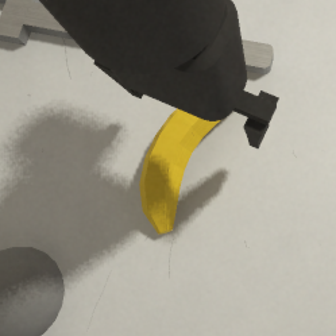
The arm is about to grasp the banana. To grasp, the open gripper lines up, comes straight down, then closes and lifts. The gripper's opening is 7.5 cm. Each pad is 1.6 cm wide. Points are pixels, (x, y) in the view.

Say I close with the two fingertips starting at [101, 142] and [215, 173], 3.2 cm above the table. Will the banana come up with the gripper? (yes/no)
no
